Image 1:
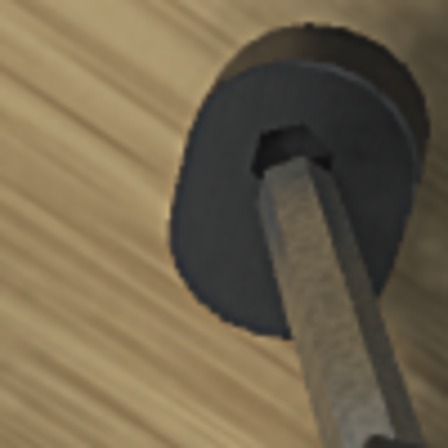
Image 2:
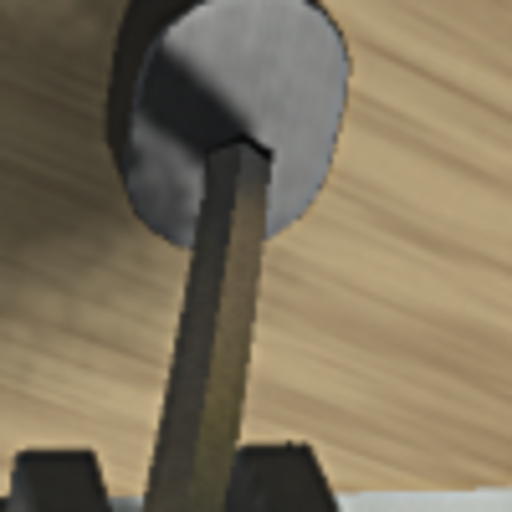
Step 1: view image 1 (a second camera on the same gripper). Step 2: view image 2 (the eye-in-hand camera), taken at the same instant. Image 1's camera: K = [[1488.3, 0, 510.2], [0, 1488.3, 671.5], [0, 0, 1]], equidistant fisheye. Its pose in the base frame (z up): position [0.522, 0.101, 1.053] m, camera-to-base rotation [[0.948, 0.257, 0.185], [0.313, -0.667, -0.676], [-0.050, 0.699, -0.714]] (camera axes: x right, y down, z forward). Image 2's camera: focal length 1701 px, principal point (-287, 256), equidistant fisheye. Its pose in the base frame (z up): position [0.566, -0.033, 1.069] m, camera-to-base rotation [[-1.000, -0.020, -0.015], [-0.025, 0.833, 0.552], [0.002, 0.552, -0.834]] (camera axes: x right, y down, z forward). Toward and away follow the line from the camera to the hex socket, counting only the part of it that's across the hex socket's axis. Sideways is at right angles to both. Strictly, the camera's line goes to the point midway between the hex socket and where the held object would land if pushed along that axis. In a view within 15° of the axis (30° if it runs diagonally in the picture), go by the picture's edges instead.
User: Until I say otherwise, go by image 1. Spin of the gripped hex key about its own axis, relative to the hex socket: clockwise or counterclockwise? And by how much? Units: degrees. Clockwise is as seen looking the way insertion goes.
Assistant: 2 degrees counterclockwise

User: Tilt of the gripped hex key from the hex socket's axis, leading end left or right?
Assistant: Left

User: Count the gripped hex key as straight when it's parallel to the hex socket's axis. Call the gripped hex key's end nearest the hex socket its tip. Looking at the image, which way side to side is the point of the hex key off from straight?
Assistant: Left
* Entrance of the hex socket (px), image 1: (292, 162)
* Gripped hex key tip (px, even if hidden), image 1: (294, 187)
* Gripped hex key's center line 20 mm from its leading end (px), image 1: (336, 326)
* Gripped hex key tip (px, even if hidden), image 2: (238, 172)
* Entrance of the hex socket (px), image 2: (238, 168)
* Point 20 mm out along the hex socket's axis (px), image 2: (299, 292)
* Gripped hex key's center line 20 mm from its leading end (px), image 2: (221, 288)
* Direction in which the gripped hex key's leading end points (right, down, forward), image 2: [0.33, -0.51, 0.80]
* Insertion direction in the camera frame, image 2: [0.00, -0.55, 0.83]
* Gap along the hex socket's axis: 2.5 mm
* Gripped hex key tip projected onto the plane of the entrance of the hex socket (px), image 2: (231, 158)
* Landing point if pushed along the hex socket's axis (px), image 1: (299, 175)
